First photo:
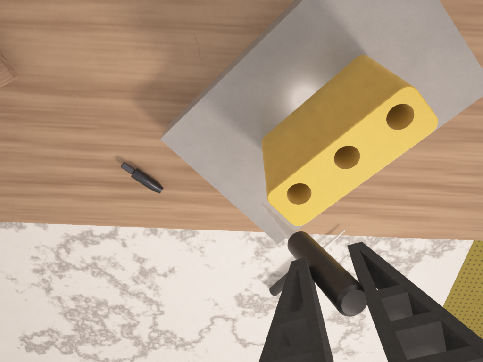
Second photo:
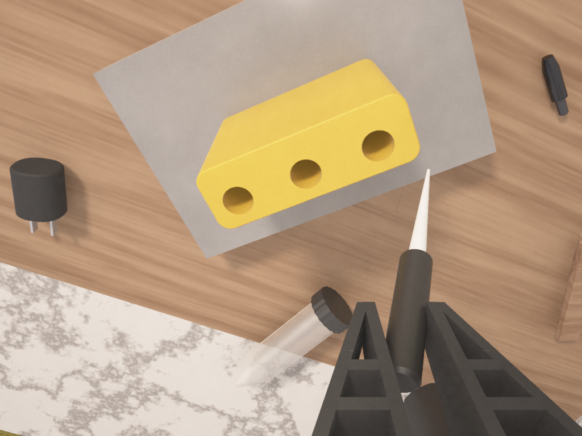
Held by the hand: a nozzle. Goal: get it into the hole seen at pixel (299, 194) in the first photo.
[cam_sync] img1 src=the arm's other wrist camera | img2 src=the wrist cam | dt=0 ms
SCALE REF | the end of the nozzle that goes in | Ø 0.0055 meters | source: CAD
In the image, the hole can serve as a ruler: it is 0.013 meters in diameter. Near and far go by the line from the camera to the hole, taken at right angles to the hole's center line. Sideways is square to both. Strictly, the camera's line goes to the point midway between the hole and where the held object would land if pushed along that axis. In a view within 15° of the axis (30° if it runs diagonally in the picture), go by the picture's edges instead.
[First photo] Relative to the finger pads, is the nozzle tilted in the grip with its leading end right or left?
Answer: left
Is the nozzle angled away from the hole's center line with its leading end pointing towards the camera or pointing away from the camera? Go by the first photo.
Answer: away
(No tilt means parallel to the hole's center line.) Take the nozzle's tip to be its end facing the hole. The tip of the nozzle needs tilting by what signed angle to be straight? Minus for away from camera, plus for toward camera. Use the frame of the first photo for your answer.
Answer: +13°
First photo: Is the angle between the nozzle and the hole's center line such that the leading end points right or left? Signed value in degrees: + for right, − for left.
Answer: -15
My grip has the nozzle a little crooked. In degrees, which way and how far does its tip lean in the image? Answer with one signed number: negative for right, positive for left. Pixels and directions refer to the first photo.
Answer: 15°
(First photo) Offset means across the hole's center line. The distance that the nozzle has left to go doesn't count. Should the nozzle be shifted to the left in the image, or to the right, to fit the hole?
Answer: It should be shifted to the right.
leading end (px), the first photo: (262, 204)
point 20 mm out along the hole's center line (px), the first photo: (304, 215)
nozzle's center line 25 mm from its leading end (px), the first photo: (277, 220)
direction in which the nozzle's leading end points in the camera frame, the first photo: [-0.21, -0.23, 0.95]
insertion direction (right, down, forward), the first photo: [0.00, -0.48, 0.88]
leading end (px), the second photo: (428, 170)
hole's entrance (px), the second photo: (378, 146)
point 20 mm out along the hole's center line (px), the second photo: (387, 165)
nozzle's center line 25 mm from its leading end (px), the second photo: (423, 208)
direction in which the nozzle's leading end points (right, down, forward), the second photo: [0.29, -0.60, 0.75]
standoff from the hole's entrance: 9.3 mm
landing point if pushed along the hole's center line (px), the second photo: (422, 161)
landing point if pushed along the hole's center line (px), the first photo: (262, 194)
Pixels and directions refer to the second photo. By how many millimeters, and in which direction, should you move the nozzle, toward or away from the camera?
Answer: 15.3 mm toward the camera
